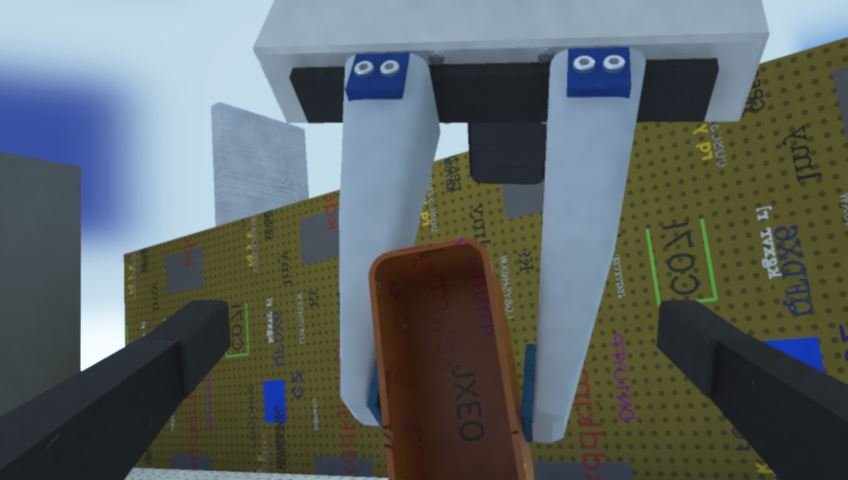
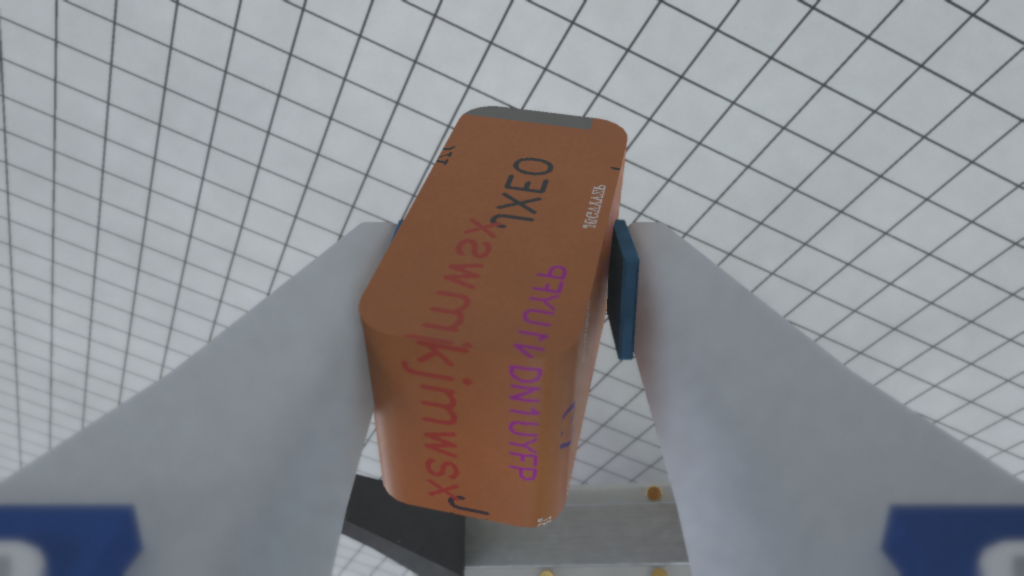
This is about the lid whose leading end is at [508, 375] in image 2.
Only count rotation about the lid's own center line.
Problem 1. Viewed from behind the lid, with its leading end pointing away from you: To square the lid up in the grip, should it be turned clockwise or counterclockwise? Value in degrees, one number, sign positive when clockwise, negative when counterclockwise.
-13
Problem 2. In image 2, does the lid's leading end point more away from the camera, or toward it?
Away
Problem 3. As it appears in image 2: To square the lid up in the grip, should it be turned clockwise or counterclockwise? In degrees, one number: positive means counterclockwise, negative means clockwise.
13
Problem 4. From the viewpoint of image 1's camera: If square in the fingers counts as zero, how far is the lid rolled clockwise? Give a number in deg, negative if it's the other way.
-13
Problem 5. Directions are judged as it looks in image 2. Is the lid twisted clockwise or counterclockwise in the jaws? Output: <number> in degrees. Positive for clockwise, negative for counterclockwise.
13
